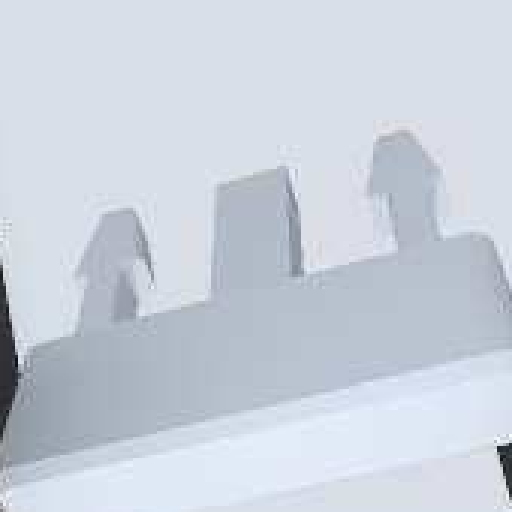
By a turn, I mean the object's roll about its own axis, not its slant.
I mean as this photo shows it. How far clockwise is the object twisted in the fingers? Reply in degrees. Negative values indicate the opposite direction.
-17
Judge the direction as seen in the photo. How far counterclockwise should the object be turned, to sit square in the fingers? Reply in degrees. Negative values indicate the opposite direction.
-17
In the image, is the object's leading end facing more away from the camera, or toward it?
away
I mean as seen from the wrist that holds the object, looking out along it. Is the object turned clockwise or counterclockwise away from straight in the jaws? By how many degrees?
counterclockwise, 17 degrees
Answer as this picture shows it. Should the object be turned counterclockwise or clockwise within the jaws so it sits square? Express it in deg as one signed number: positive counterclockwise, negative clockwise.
-17
